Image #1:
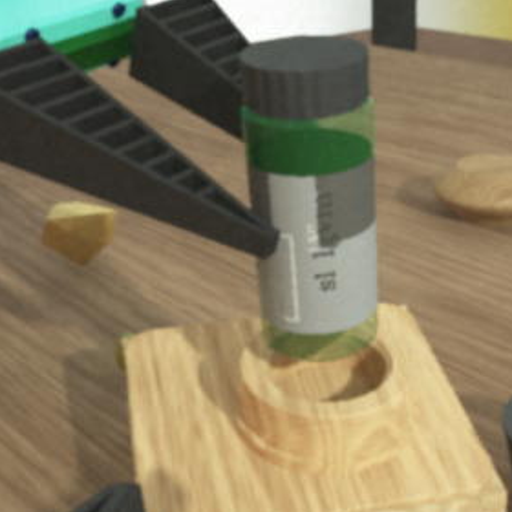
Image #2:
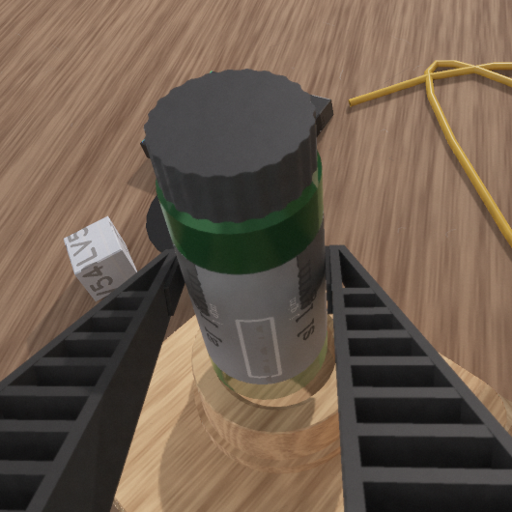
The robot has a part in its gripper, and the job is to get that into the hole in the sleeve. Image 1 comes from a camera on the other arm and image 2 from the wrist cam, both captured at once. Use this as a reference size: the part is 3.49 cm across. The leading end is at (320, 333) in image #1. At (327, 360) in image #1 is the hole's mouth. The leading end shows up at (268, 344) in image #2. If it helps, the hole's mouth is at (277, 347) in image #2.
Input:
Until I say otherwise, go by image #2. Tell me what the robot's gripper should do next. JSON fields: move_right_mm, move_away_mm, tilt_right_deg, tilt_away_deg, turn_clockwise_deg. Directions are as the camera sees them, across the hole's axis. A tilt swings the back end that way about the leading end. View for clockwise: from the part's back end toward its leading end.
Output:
{"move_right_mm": 2.6, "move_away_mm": 3.7, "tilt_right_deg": 1, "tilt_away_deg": 4, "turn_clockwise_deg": 0}
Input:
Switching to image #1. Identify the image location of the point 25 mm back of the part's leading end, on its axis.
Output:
(316, 261)
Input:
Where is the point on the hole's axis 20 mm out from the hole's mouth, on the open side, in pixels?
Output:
(328, 306)
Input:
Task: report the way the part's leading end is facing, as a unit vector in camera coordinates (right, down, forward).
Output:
[0.03, 0.83, 0.55]
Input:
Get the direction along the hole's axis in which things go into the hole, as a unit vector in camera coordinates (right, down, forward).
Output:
[-0.02, 0.81, 0.58]
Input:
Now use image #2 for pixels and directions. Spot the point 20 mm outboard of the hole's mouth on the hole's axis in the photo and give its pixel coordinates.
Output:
(271, 307)
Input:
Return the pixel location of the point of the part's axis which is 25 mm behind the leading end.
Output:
(259, 296)
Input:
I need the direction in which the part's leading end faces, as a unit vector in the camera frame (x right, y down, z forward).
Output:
[0.10, 0.73, 0.68]
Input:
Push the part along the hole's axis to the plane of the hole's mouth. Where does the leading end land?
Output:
(270, 358)
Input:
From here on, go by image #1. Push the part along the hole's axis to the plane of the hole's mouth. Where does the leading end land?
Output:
(320, 353)
